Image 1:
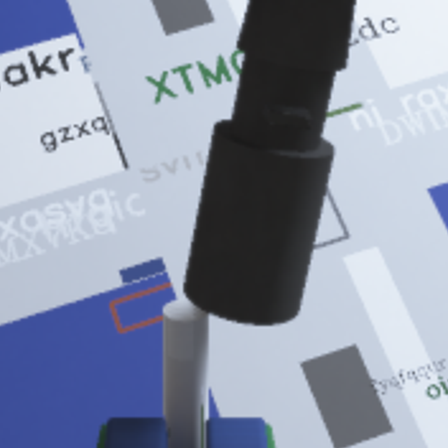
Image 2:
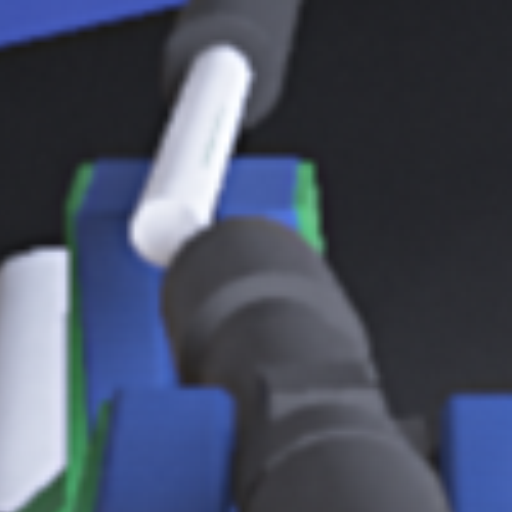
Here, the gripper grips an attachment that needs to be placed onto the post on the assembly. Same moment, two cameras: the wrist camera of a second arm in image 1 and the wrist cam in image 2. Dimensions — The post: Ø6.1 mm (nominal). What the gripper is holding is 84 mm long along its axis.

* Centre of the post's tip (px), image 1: (186, 310)
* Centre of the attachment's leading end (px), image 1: (240, 300)
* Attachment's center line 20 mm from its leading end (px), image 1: (272, 148)
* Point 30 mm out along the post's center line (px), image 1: (186, 89)
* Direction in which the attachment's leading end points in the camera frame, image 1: [-0.18, 0.94, 0.29]
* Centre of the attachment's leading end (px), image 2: (244, 298)
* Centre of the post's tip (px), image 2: (167, 232)
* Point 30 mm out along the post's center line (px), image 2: (127, 355)
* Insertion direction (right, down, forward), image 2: [0.03, -0.20, 0.98]
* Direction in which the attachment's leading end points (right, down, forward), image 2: [-0.14, -0.11, 0.98]
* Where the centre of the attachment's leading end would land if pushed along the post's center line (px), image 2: (247, 283)
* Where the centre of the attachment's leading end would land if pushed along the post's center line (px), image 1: (240, 327)

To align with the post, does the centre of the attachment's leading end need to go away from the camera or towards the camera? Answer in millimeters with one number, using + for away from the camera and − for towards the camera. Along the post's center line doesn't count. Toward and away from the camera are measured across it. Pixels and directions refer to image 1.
5

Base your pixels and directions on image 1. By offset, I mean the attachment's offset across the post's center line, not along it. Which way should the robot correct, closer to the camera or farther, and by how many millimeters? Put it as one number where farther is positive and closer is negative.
+5 mm

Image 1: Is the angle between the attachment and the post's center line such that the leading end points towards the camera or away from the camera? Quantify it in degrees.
5 deg towards

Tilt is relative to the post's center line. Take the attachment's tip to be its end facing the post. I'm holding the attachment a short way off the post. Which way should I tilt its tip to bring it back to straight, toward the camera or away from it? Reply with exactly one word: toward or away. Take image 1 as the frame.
away

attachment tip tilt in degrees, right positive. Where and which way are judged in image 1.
-10

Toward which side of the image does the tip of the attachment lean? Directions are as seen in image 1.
Left

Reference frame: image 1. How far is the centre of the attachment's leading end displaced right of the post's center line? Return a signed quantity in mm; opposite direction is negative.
7

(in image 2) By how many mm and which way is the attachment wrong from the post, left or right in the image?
8 mm right

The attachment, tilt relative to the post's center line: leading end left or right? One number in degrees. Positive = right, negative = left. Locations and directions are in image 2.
-8
